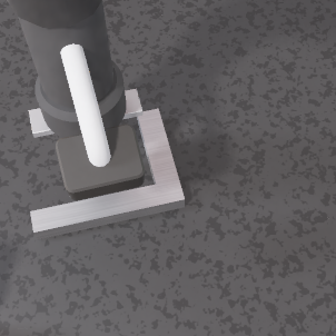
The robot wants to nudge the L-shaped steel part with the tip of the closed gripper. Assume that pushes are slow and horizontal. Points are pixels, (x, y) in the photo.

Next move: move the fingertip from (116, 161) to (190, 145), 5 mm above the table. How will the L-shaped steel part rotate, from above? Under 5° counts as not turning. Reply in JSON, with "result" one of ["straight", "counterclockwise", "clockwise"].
{"result": "clockwise"}
